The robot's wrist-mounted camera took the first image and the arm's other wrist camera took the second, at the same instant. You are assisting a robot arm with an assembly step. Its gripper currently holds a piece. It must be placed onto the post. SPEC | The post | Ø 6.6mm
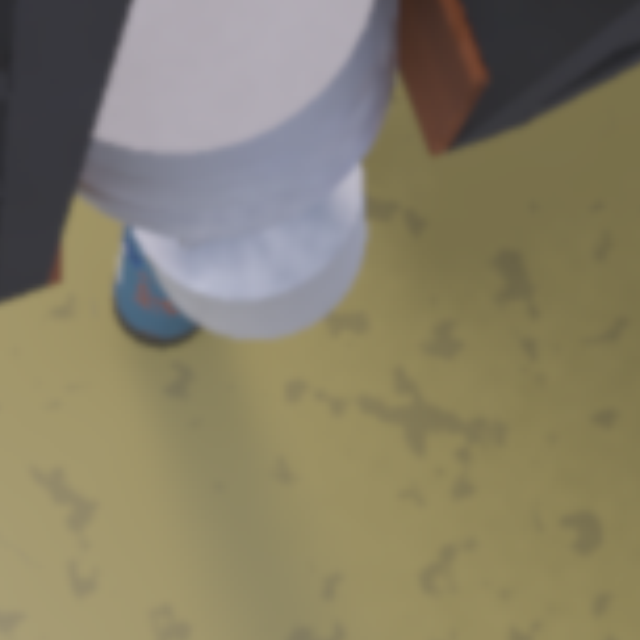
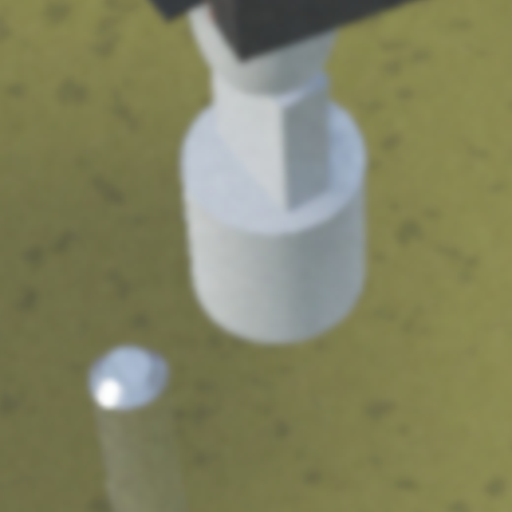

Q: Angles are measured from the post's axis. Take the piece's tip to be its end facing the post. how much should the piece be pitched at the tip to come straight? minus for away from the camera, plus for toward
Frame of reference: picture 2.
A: +7.4°
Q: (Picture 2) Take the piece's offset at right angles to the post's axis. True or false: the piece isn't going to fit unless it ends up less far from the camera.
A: True
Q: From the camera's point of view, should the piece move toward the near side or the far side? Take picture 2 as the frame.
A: Toward the near side.
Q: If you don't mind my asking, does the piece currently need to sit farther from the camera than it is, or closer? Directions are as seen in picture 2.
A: closer
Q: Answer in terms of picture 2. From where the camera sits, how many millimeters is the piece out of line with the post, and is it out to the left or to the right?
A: 14 mm, to the right
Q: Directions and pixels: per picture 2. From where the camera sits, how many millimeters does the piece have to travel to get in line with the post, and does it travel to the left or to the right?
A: 14 mm, to the left
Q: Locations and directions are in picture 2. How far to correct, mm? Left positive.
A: 14 mm
